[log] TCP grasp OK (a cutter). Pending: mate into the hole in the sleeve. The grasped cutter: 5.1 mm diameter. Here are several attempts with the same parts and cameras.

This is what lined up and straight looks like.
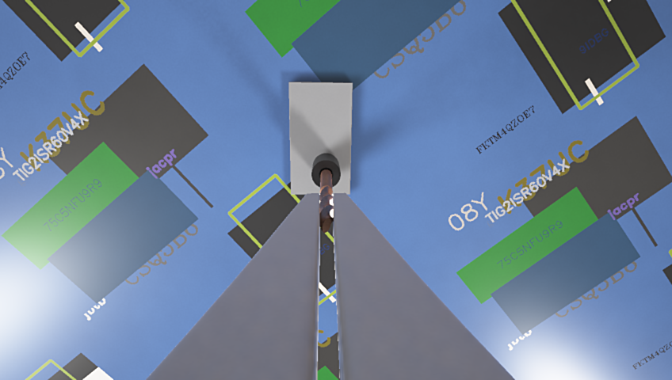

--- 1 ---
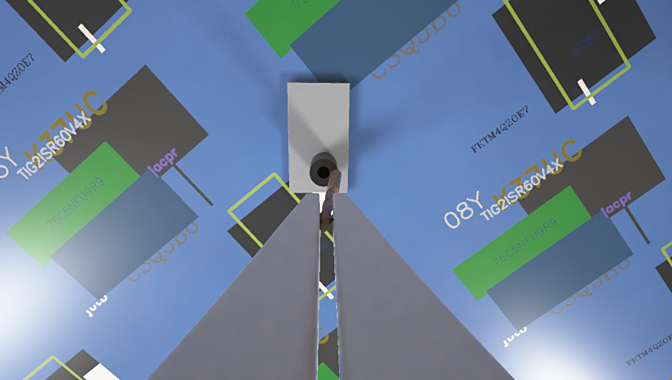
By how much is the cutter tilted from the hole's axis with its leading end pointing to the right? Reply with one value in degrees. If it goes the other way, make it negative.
4.4
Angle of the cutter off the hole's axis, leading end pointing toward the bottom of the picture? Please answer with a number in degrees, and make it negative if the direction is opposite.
-0.3
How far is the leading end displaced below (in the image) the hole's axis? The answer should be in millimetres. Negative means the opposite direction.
-0.1
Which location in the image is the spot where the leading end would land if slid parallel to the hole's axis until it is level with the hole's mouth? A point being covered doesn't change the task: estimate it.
[336, 172]

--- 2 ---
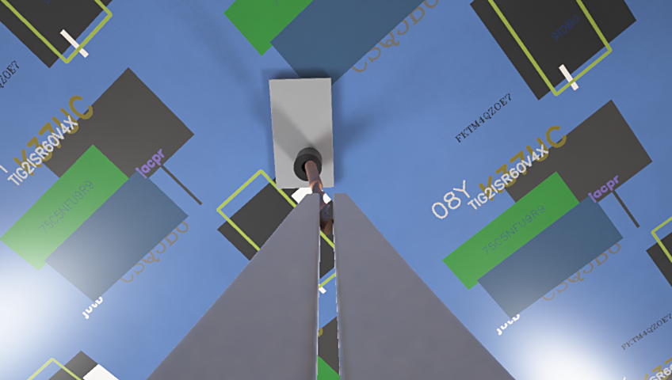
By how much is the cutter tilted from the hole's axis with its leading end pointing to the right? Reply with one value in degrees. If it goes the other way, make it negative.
-6.6
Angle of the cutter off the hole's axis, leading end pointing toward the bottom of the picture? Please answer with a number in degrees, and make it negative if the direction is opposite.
-4.5
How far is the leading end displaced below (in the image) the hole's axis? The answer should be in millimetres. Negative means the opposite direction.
-2.5
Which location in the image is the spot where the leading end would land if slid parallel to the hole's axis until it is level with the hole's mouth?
[310, 162]

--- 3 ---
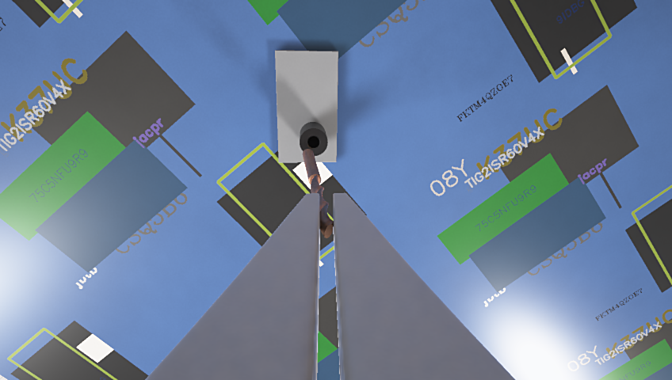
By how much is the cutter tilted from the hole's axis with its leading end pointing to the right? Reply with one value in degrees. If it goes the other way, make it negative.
-4.6
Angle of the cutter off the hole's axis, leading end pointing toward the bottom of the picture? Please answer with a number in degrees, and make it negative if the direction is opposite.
-6.4
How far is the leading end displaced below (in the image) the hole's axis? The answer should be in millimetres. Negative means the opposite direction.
2.9
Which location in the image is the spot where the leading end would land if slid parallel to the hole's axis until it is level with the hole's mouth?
[307, 148]
